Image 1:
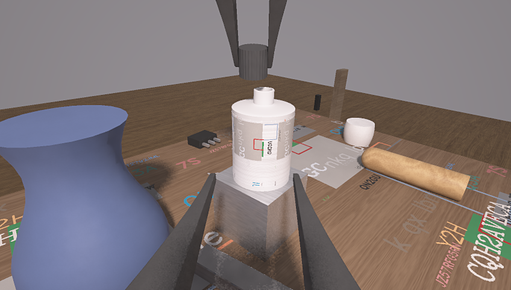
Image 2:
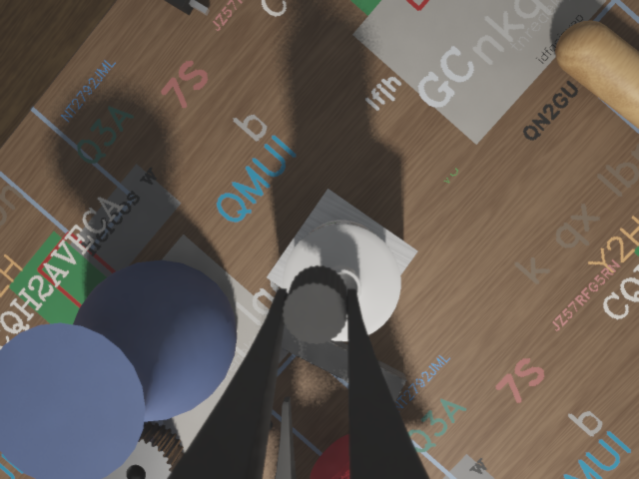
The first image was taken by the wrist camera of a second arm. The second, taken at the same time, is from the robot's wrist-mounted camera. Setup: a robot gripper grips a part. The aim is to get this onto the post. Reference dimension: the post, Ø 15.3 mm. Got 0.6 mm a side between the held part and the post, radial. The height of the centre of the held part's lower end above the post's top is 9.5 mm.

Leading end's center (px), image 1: (253, 75)
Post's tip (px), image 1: (264, 89)
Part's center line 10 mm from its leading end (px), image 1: (253, 61)
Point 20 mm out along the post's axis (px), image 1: (265, 60)
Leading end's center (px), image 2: (318, 292)
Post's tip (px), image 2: (341, 289)
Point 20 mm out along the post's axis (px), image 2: (341, 299)
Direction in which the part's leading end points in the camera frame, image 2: [0.05, -0.22, 0.97]
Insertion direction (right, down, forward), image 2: [0.05, -0.07, 1.00]
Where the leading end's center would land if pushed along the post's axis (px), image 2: (319, 288)
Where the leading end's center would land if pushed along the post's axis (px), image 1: (253, 88)
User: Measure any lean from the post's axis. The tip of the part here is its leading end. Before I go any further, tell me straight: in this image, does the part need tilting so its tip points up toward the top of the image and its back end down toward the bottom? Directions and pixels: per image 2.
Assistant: No
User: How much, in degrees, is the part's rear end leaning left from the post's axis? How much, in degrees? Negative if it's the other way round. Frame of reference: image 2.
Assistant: 0
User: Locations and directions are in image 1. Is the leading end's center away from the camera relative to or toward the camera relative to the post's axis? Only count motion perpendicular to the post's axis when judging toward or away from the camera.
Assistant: Away
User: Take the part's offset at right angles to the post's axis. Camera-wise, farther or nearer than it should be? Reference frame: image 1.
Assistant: Farther
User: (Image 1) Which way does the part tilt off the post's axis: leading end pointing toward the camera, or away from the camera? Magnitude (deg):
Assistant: 9° away
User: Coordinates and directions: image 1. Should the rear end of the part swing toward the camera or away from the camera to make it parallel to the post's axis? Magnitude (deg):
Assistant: 9° away
